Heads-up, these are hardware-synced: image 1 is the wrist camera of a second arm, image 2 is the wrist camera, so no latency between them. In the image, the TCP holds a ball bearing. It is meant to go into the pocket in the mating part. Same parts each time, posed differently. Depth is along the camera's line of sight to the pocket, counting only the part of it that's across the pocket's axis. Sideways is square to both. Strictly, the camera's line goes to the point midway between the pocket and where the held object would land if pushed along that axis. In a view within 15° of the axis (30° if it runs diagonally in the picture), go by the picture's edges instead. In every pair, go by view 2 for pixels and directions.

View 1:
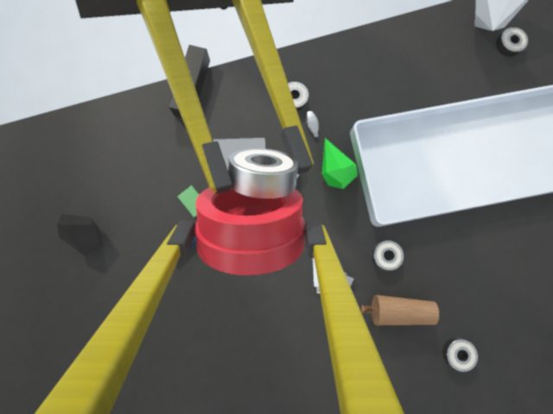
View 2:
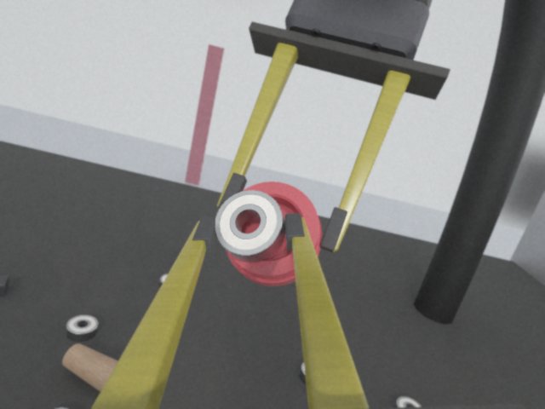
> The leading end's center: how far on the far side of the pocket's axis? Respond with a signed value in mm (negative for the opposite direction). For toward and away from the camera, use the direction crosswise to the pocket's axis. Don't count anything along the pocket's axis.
0.0

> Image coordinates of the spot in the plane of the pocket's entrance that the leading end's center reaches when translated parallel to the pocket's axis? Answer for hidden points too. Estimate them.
[255, 232]

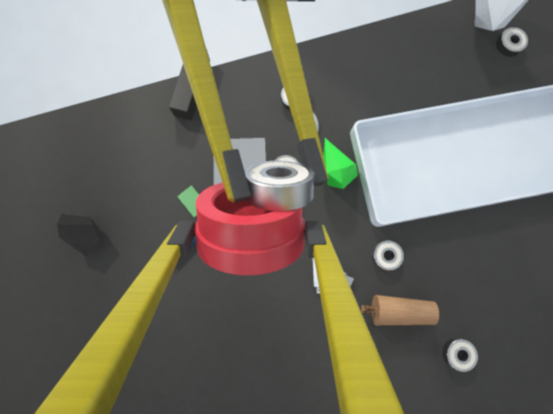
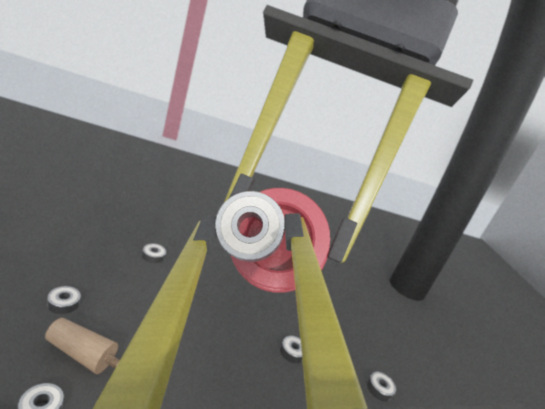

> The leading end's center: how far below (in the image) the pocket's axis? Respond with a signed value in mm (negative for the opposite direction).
-3.4

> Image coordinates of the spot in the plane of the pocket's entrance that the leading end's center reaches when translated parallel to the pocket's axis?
[251, 229]

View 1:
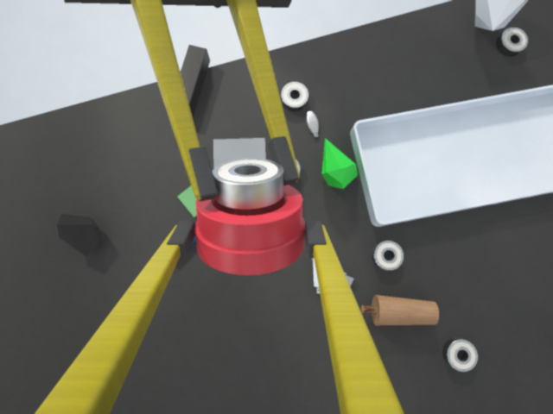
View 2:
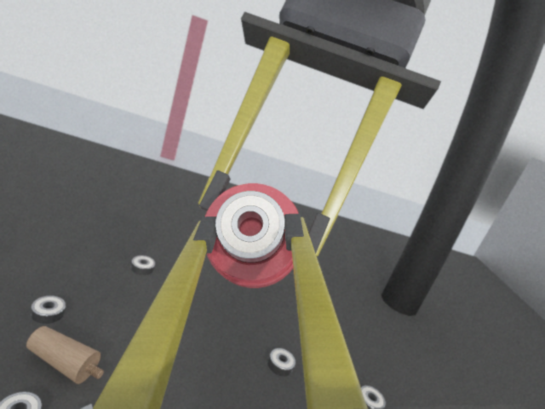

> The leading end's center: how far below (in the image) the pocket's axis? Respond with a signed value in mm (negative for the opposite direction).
0.4

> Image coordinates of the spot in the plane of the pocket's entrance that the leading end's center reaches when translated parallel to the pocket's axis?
[251, 230]

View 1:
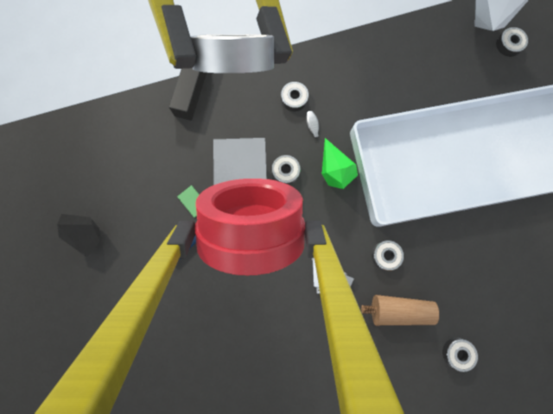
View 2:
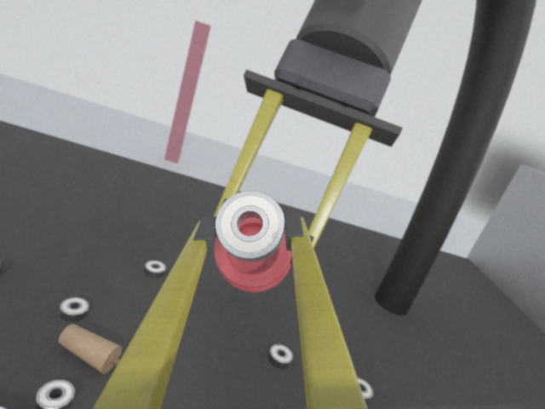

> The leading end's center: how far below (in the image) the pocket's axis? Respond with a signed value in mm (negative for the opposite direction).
2.2

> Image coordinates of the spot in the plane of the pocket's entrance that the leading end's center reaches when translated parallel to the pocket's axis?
[258, 250]
